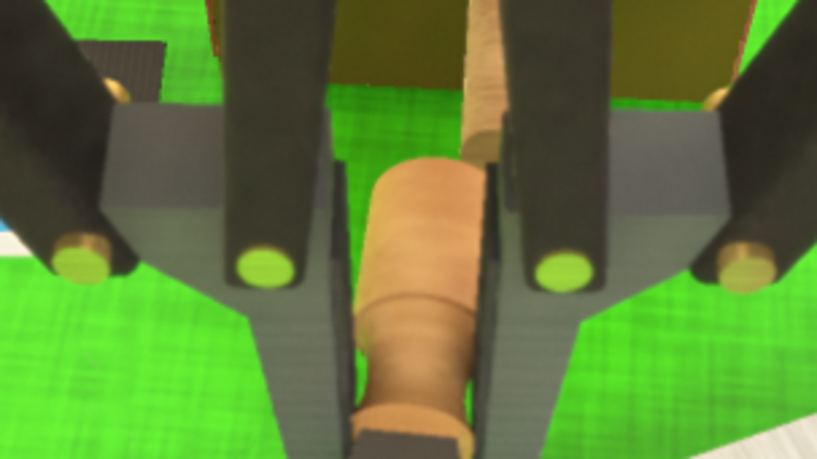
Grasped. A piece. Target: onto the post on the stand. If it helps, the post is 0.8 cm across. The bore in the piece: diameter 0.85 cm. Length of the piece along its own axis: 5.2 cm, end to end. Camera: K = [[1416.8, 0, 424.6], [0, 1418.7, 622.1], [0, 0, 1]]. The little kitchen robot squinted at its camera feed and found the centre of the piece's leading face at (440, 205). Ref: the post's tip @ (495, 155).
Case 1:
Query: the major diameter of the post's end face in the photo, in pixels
70 px

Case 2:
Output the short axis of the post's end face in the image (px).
51 px

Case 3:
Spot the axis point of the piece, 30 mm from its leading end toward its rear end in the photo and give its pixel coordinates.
(410, 432)

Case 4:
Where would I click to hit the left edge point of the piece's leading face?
(371, 198)

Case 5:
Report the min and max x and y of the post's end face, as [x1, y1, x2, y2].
[460, 129, 530, 180]

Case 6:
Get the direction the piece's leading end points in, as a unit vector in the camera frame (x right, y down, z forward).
[0.11, -0.90, 0.42]

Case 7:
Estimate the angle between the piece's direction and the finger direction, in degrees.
91°

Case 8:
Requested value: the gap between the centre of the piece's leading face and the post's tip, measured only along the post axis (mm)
7.8 mm

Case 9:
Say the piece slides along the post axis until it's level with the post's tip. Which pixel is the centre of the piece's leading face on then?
(443, 152)

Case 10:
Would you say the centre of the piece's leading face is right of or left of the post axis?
Left

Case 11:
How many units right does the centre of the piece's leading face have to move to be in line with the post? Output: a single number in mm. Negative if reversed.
5.9

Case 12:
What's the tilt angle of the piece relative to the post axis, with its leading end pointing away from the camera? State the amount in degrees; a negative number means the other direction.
-1

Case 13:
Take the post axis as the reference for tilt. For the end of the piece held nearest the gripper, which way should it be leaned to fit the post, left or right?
right

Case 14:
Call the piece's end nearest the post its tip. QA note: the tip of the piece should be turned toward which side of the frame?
Left
